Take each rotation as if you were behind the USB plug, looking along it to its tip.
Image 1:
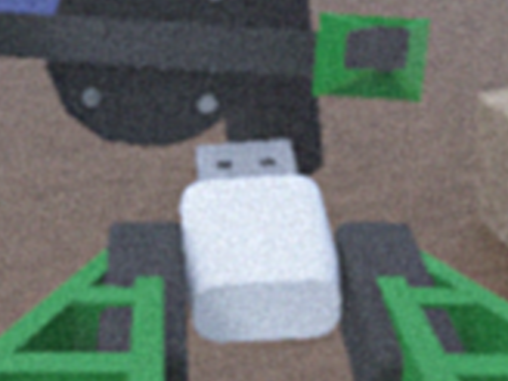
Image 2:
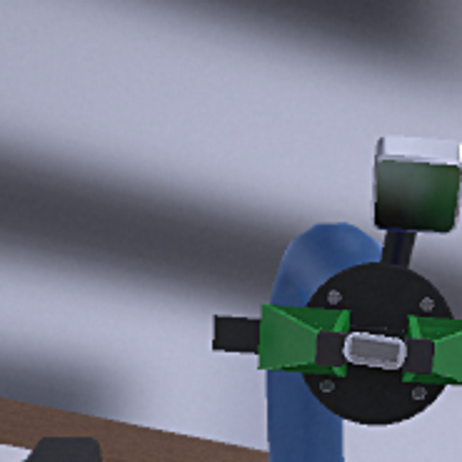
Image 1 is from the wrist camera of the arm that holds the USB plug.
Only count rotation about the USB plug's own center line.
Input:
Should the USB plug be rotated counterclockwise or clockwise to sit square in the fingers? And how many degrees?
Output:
Clockwise, 4.1 degrees
